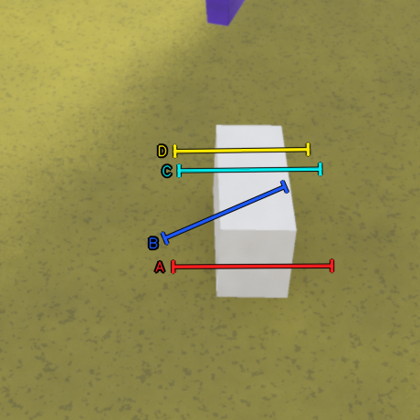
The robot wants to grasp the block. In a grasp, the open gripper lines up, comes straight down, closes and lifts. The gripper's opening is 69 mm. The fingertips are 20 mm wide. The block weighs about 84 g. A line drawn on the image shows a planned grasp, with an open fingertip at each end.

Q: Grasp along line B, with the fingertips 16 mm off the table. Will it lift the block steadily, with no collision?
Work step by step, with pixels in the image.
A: Open fingertips: [164, 238] and [284, 186]
Way in: a finger hits the block at [276, 136].
Answer: No
